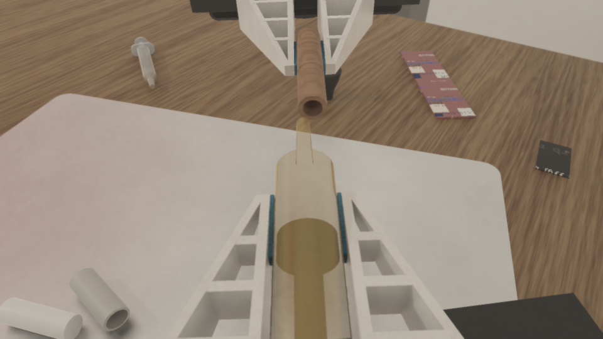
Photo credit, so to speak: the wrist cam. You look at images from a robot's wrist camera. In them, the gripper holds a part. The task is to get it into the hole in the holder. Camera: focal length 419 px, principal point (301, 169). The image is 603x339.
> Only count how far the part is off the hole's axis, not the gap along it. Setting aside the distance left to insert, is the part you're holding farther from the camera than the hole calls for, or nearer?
Farther
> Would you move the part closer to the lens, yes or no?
Yes
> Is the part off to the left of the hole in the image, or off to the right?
It's off to the left.
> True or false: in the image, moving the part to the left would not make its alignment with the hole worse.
False
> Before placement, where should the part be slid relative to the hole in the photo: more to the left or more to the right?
It should be slid more to the right.
